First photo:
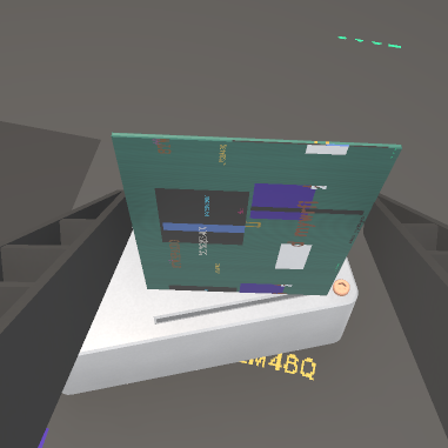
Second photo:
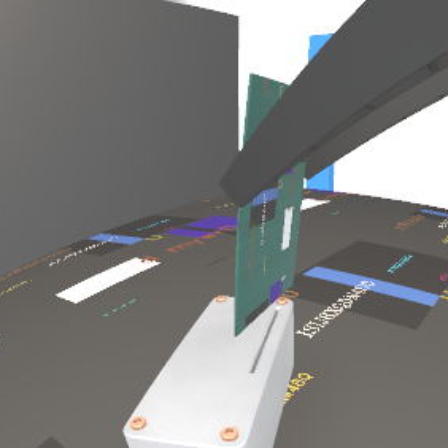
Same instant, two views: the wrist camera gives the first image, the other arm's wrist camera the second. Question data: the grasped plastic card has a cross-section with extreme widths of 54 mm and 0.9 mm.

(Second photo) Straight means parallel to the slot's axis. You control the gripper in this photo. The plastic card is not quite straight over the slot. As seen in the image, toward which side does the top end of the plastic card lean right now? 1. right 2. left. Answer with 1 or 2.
1
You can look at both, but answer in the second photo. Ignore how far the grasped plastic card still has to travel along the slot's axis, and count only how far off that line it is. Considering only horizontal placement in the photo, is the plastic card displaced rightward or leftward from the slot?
It's displaced rightward.
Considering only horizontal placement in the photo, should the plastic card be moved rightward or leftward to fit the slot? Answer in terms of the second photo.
It should be moved leftward.
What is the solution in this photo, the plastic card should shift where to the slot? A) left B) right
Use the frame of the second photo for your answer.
A
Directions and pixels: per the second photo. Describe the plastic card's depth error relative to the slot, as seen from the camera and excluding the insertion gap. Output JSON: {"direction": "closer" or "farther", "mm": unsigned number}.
{"direction": "closer", "mm": 2}
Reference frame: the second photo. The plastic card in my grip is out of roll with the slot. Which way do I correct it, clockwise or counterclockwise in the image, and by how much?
Counterclockwise, by 13°.
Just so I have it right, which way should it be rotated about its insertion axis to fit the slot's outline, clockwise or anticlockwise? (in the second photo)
Anticlockwise
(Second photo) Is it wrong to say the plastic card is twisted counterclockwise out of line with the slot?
Yes
